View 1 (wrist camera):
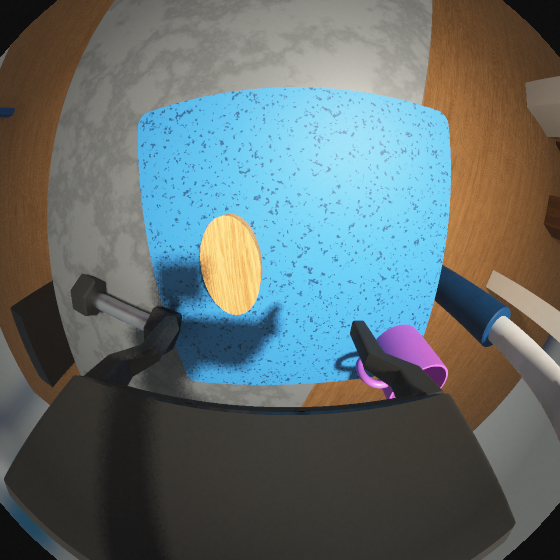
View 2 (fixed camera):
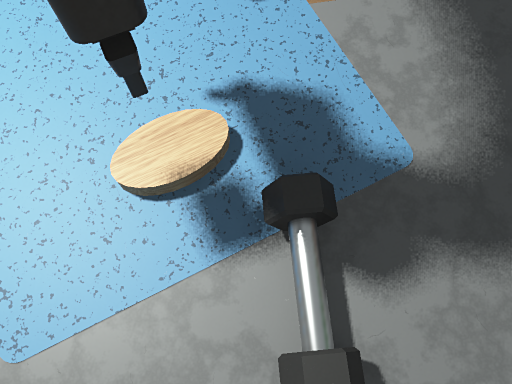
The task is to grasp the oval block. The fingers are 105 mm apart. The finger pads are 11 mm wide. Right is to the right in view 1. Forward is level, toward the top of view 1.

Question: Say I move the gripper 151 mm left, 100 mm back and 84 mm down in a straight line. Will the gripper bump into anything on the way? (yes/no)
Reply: no
